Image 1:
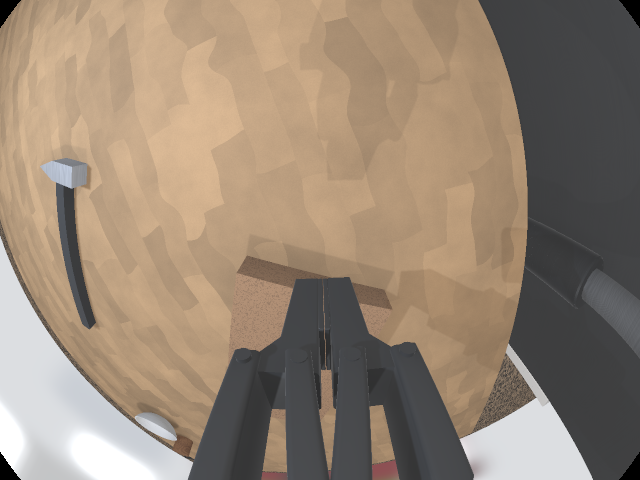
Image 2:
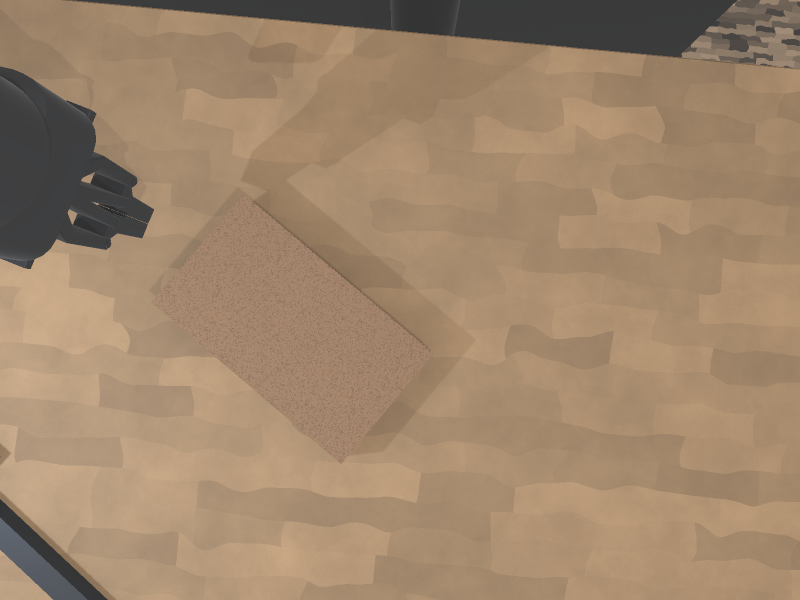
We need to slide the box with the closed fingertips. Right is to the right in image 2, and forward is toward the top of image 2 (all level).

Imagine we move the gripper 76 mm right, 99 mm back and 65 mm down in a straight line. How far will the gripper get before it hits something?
About 108 mm
